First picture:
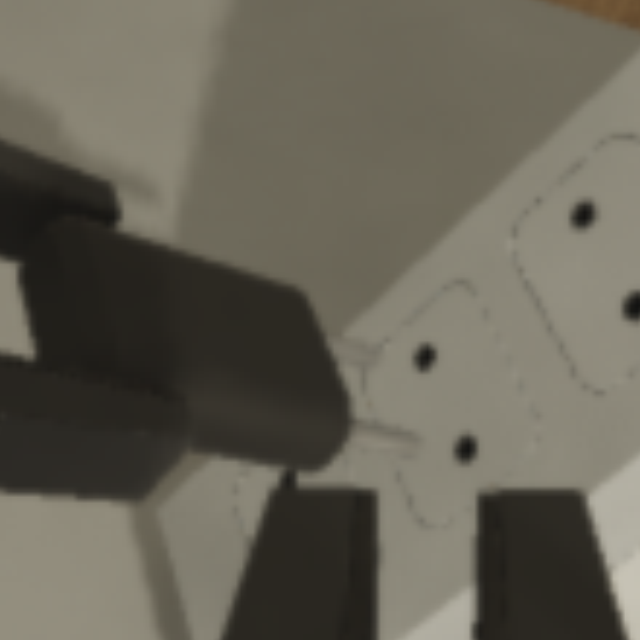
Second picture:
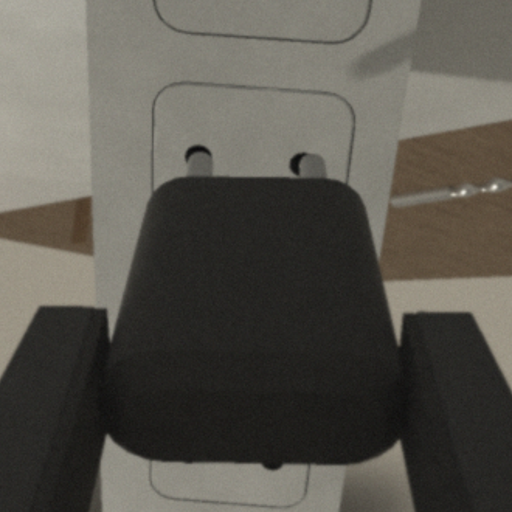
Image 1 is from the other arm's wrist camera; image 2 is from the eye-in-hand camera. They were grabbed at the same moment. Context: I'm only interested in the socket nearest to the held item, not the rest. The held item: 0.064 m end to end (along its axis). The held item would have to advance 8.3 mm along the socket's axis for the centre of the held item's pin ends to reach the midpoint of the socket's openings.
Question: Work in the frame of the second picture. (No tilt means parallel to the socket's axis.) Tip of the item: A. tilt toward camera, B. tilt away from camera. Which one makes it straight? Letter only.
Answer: A
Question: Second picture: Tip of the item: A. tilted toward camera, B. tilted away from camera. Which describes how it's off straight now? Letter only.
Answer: B
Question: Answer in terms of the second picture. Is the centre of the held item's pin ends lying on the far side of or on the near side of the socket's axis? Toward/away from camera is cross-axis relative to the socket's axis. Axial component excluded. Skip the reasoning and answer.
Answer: near side
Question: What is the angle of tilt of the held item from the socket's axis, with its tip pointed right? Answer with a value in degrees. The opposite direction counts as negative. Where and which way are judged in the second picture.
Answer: -2
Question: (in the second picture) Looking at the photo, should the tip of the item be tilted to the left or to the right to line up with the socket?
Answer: To the right.
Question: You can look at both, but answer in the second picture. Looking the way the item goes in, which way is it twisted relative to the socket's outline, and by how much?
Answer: Counterclockwise, 3°
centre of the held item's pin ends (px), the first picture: x=393, y=401
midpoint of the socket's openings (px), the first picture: x=444, y=402
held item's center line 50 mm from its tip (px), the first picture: x=137, y=335
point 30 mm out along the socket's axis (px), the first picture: x=315, y=366
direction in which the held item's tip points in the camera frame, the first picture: [0.70, 0.24, 0.68]
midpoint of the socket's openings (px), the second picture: x=250, y=160
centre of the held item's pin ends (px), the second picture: x=256, y=163
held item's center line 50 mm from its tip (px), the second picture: x=254, y=346
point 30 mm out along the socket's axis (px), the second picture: x=242, y=251
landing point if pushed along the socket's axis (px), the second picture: x=258, y=142
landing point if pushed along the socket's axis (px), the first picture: x=427, y=410
